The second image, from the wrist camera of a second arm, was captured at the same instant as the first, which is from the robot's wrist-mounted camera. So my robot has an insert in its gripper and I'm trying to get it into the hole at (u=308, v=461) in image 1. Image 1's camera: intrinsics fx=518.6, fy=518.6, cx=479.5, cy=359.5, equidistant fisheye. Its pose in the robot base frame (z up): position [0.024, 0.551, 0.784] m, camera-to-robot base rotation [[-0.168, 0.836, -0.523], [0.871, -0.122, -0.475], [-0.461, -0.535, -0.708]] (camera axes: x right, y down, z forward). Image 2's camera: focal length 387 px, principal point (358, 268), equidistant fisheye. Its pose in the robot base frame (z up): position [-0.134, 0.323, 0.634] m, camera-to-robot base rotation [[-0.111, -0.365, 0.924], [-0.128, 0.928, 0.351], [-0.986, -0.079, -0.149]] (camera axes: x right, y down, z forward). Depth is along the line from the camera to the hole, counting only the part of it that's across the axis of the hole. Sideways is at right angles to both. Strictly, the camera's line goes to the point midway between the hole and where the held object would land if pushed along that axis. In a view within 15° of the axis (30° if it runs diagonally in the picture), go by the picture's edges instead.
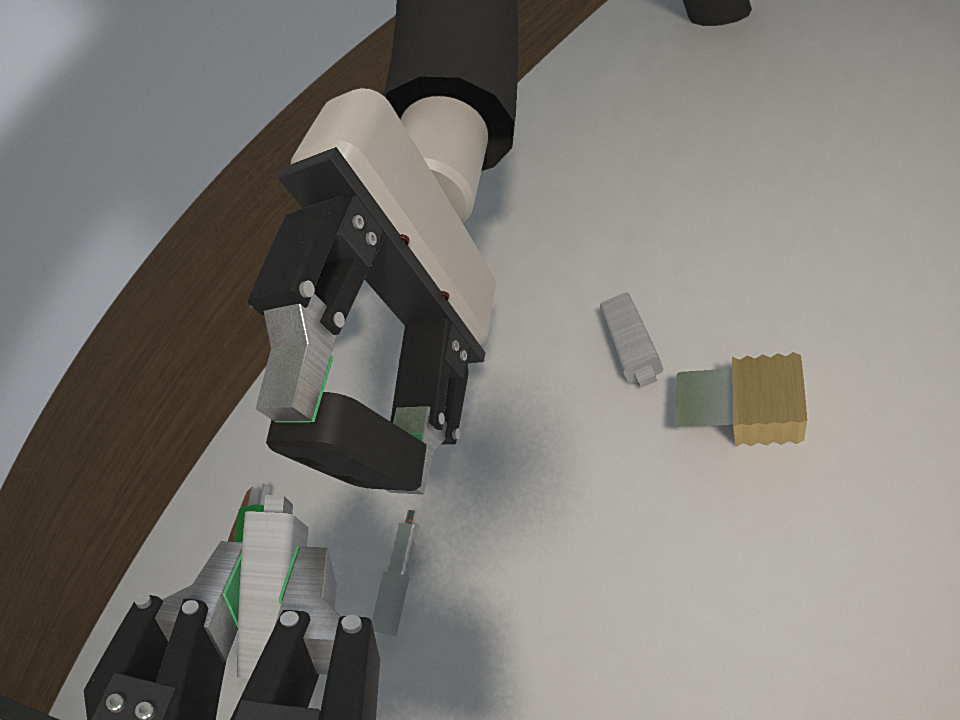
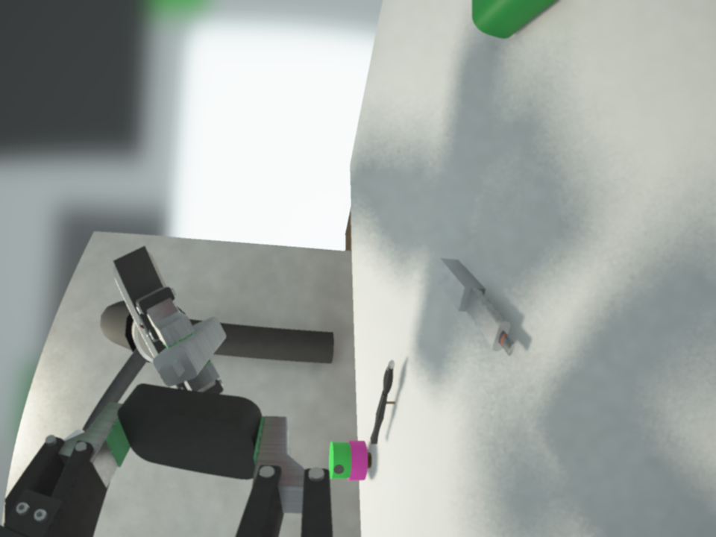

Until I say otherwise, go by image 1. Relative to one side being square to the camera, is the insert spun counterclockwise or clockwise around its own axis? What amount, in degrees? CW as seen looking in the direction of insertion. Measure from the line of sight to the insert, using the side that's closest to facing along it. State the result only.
Counterclockwise, 20.4°
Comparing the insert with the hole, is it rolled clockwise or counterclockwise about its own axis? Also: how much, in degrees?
Clockwise, 24.4°
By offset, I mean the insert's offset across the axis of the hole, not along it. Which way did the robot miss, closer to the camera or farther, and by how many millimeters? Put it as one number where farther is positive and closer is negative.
-4.7 mm
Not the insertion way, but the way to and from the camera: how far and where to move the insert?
4.7 mm farther from the camera
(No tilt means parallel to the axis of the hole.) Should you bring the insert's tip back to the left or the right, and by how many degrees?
The right, 5.4°
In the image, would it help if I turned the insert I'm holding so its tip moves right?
Yes
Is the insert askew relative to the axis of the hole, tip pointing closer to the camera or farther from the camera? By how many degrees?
Farther, 8.6°
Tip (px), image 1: (279, 499)
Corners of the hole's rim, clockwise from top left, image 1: (289, 456), (306, 457), (326, 466), (310, 465)
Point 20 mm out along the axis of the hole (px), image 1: (296, 523)
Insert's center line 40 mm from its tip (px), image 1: (270, 633)
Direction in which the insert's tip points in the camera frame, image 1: [-0.04, -0.86, 0.52]
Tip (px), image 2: (168, 374)
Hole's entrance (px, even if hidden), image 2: (171, 399)
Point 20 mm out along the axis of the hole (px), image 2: (189, 371)
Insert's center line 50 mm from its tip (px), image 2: (206, 334)
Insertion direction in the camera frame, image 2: [-0.02, 0.35, -0.94]
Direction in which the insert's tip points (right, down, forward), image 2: [0.02, 0.19, -0.98]
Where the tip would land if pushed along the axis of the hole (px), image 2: (154, 394)
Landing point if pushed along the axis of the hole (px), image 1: (288, 454)
